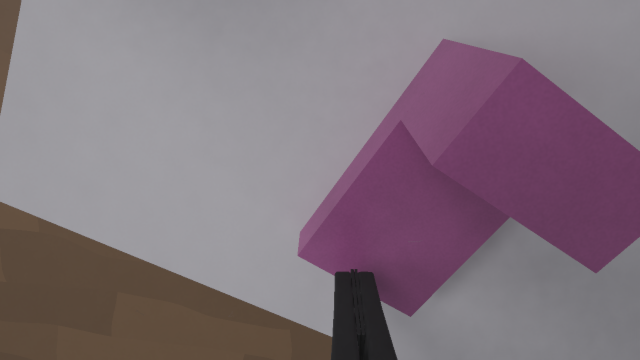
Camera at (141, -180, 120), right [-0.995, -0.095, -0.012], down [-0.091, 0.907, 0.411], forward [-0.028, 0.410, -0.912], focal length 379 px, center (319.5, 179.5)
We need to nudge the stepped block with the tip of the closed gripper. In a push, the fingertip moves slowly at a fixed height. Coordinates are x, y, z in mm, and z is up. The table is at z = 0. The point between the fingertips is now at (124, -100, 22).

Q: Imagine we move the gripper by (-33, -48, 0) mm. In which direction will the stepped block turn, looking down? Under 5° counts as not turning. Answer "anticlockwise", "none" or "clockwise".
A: none
